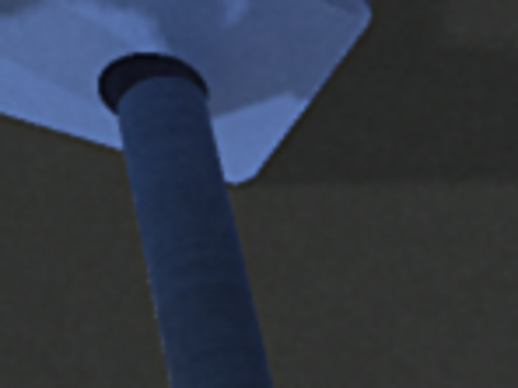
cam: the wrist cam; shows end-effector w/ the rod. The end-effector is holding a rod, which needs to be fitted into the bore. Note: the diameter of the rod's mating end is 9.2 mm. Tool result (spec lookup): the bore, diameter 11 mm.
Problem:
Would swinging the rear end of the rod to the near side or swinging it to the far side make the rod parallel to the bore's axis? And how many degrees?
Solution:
Far side, 4°

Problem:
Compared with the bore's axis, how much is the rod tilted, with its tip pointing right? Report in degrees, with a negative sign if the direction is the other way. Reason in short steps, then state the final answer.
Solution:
Tip at (162, 111)
20 mm back along its center line: (197, 274)
If it were straight, that would be at (155, 283)
The difference has a component of 41.1 px right
At about 10.57 px/mm, that's 41.1 / 10.57 = 3.9 mm
Its rear end leans asin(3.9 / 20) = 11° that way, so its tip points left
=> -11

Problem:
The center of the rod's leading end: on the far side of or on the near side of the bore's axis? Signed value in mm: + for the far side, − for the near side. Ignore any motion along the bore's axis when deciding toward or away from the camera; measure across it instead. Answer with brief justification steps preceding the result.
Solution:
Tip at (162, 111), bore at (153, 92)
Gap along the axis ≈ 1.1 mm
Pushed straight in, it lands at (162, 102)
Its miss has a component of 9.1 px to the far side
Scale that way ≈ 6.78 px/mm
Offset = 9.1 / 6.78 = 1.3 mm
=> 1.3

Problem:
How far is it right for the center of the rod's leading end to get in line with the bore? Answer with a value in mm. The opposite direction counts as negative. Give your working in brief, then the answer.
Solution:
Tip at (162, 111), bore at (153, 92)
Gap along the axis ≈ 1.1 mm
Pushed straight in, it lands at (162, 102)
Its miss has a component of 9.7 px right
Scale that way ≈ 10.05 px/mm
Offset = 9.7 / 10.05 = 1.0 mm
=> -1.0
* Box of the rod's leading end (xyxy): [116, 76, 207, 143]
